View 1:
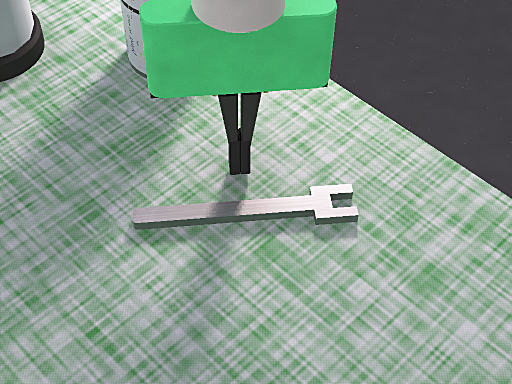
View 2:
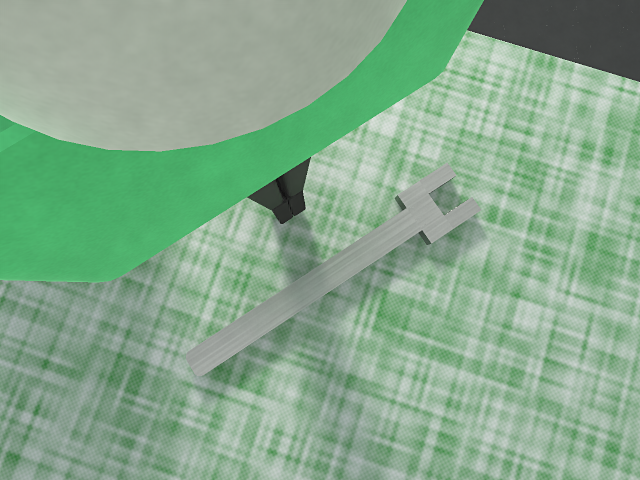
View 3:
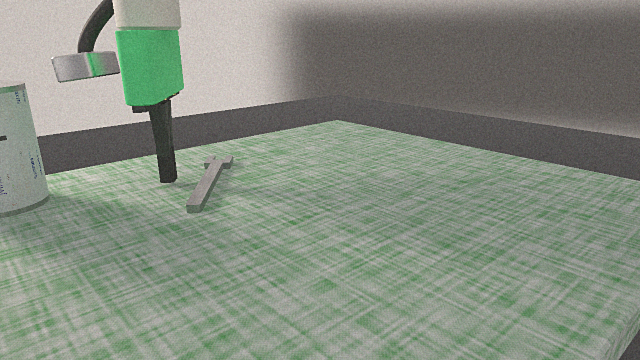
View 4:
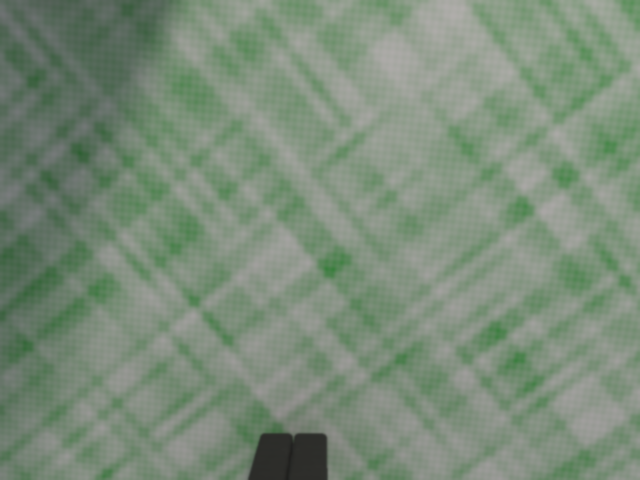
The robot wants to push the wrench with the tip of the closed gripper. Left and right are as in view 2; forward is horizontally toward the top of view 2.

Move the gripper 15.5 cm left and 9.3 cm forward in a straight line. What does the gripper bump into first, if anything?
The can
